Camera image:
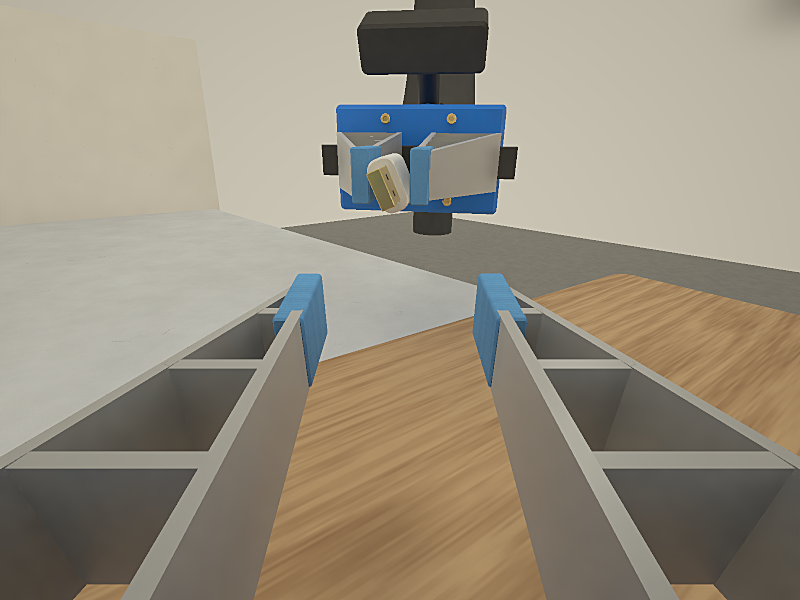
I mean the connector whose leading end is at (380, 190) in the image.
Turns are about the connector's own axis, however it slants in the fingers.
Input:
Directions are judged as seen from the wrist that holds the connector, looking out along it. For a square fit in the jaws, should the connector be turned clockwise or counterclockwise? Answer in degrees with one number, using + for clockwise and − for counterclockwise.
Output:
-24
